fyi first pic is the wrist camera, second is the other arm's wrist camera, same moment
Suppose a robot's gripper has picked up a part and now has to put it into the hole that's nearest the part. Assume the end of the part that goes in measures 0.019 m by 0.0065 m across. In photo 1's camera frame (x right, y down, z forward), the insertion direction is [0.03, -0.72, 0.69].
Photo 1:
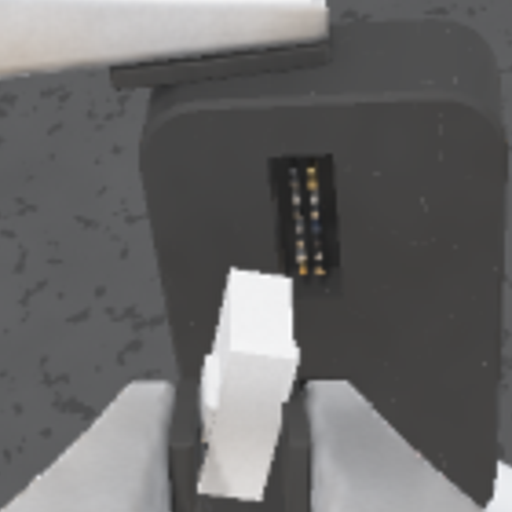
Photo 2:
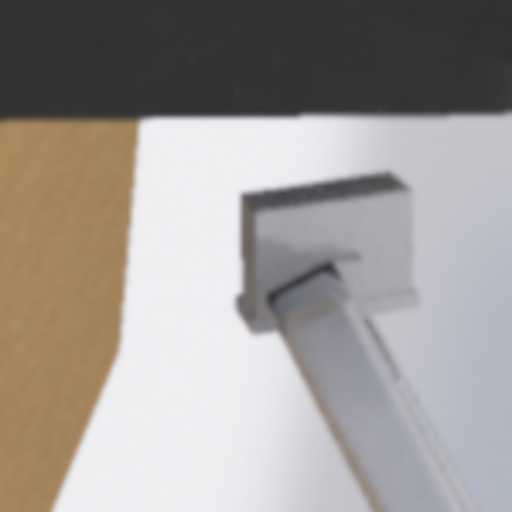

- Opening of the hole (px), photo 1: (306, 230)
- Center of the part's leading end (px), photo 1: (244, 339)
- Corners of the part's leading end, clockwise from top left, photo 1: (230, 267), (289, 276), (257, 405), (202, 398)
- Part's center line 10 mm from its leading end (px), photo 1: (245, 398)
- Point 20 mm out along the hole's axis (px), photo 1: (299, 344)
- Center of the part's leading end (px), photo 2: (326, 189)
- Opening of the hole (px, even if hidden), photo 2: (379, 83)
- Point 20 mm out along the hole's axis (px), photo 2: (376, 244)
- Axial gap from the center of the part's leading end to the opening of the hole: 10.8 mm
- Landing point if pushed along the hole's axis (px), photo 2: (326, 97)
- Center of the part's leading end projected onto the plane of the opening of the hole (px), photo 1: (250, 279)
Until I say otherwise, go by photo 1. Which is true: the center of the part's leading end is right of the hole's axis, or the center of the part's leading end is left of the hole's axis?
Left
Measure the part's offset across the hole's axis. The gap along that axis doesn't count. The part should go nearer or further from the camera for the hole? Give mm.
Nearer, 7.8 mm.
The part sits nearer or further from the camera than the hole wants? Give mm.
Further, 7.8 mm.
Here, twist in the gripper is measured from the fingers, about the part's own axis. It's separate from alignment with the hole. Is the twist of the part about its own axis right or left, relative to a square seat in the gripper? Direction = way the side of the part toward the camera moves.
Right
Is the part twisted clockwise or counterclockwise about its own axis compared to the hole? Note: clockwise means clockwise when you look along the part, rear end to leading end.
Clockwise
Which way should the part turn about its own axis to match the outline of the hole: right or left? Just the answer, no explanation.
Left
